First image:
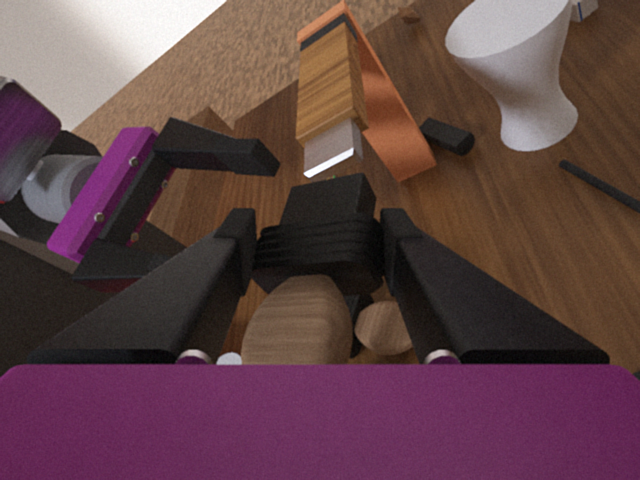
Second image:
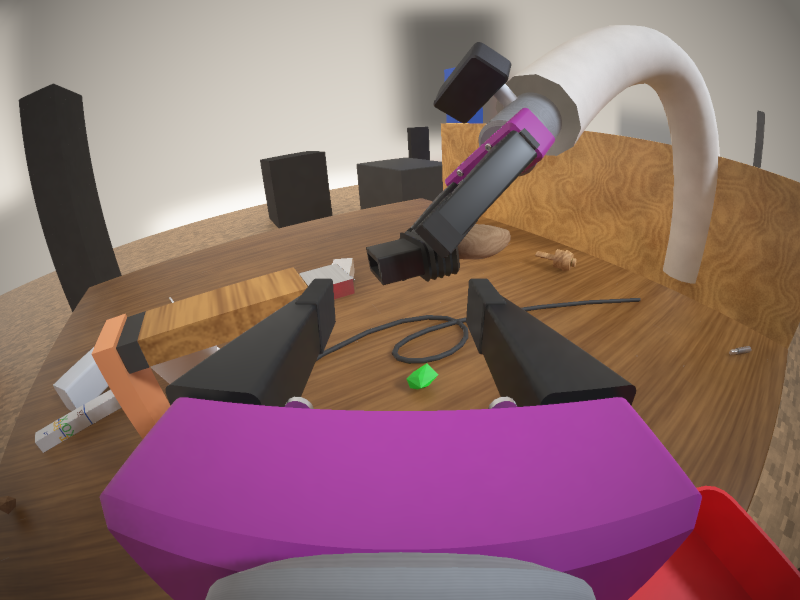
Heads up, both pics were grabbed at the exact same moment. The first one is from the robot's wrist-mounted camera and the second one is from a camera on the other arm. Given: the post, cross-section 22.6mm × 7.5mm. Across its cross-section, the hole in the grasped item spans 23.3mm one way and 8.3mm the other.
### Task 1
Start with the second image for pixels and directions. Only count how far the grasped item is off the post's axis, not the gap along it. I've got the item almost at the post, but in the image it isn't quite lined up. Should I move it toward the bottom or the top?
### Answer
bottom
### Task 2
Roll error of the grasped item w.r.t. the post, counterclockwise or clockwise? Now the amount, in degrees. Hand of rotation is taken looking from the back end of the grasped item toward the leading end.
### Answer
clockwise, 8 degrees
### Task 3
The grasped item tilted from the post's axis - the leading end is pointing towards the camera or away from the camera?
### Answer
away
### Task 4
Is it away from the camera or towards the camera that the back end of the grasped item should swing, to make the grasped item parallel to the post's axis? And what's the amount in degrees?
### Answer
away, 12 degrees
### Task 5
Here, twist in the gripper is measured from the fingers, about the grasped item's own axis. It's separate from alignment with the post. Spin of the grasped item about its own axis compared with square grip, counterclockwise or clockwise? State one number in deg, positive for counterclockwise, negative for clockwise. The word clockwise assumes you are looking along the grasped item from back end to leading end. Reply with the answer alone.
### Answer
26
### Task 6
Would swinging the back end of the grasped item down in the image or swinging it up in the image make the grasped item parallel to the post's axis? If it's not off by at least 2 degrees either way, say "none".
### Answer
none
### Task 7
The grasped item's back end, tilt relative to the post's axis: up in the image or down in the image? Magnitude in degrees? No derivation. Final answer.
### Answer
down, 1 degree
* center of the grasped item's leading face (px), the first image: [333, 192]
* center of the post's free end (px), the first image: [333, 169]
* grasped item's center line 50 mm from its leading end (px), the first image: [302, 318]
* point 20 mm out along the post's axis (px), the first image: [334, 207]
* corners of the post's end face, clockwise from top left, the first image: [309, 176], [352, 154], [358, 162], [315, 184]
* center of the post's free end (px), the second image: [347, 276]
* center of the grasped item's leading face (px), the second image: [373, 265]
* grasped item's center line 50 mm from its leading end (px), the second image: [463, 243]
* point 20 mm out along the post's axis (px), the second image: [384, 266]
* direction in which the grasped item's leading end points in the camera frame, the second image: [-0.94, 0.26, -0.21]
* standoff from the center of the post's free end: 14.7 mm
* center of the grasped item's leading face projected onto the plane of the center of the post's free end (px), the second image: [346, 272]
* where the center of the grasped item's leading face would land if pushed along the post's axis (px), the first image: [332, 165]
